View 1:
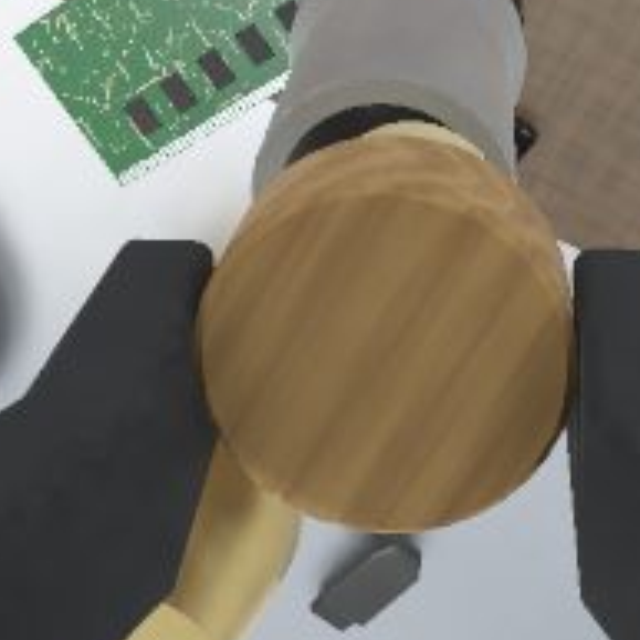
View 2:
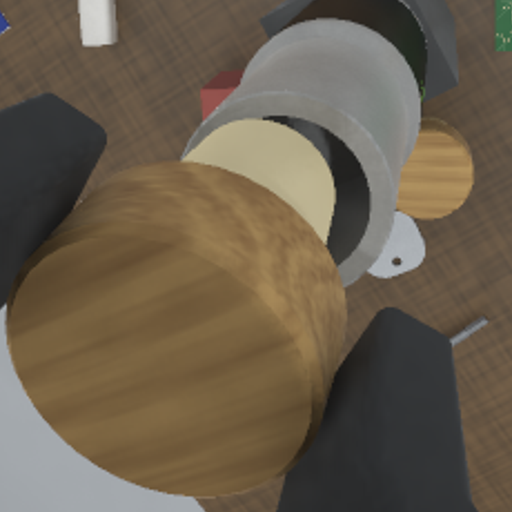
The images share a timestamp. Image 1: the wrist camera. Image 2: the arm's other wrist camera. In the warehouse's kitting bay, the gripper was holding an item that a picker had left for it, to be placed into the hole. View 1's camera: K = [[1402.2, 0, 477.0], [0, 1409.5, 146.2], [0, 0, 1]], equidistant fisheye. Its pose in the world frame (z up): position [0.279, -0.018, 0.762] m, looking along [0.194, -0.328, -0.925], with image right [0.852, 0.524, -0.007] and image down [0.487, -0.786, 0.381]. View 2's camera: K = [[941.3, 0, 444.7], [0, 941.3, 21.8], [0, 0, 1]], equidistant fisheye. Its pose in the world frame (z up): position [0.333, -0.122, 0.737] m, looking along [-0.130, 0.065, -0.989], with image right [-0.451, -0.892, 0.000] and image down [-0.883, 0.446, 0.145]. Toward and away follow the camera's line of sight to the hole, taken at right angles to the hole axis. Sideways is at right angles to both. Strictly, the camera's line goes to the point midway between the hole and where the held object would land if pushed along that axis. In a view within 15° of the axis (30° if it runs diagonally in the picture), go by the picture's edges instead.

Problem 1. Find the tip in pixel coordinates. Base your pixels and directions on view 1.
[412, 209]
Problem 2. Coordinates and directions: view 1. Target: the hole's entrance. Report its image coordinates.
[382, 202]
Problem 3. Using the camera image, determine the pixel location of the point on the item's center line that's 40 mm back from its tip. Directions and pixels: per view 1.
[387, 347]
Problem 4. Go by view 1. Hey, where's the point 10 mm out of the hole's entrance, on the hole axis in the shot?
[376, 240]
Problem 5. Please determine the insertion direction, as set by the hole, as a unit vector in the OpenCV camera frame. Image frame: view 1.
[0.01, -0.38, 0.92]
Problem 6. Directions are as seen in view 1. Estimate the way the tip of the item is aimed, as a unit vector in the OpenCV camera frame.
[0.01, -0.26, 0.96]
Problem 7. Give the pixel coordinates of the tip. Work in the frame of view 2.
[260, 189]
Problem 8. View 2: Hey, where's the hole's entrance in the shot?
[283, 200]
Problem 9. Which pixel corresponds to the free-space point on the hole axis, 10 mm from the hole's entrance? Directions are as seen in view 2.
[271, 225]
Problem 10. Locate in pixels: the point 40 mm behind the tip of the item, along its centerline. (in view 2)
[169, 350]
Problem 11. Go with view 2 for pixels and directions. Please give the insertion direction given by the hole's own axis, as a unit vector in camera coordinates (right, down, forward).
[0.00, -0.15, 0.99]
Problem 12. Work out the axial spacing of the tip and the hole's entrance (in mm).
1.4 mm
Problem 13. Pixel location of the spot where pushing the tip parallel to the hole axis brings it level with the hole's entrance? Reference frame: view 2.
[262, 186]
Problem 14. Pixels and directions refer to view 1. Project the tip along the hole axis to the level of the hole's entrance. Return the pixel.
[413, 204]
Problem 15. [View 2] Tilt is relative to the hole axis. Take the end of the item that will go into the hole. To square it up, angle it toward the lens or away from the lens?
Away from the lens
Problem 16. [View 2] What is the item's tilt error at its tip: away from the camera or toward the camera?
The tip is off by 7° toward the camera.
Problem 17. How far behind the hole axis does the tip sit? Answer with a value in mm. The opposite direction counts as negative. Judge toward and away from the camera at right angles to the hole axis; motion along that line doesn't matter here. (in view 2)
-0.3
